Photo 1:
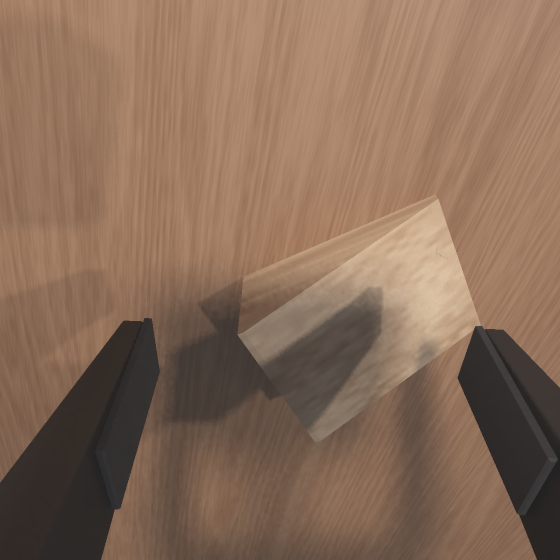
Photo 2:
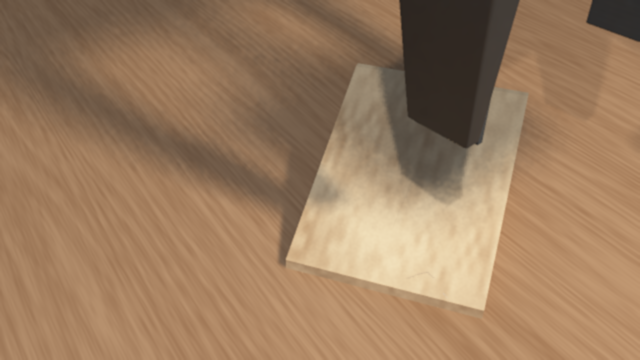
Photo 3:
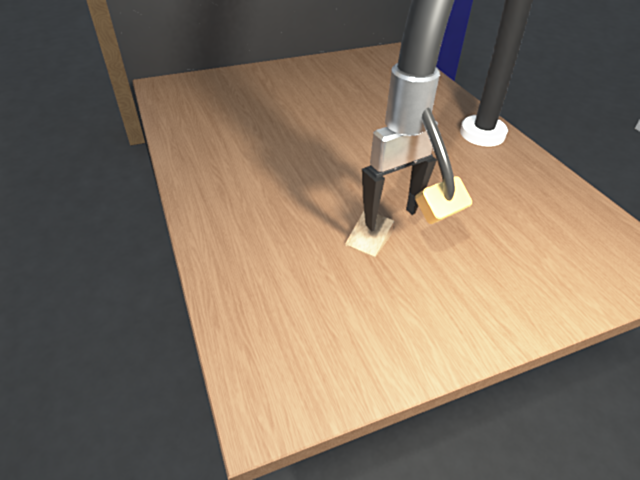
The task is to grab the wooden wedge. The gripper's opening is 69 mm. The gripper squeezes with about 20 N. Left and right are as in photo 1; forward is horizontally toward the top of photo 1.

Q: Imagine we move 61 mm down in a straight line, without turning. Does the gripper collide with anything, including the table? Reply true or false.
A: true
